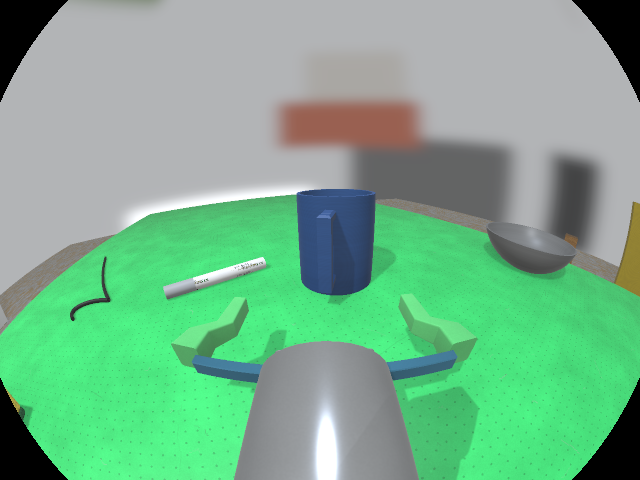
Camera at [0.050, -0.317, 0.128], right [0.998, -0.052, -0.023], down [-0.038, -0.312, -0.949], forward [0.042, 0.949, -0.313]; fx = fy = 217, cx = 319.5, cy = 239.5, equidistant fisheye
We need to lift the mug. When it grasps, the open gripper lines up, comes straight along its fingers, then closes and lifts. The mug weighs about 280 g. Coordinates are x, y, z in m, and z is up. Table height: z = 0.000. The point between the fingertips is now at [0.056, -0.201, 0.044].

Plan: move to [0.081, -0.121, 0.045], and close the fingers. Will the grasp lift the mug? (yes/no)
yes

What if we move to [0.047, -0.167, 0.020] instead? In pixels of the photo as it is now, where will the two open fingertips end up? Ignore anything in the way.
[252, 304] and [371, 303]

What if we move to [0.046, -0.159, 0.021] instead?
[252, 299] and [367, 298]
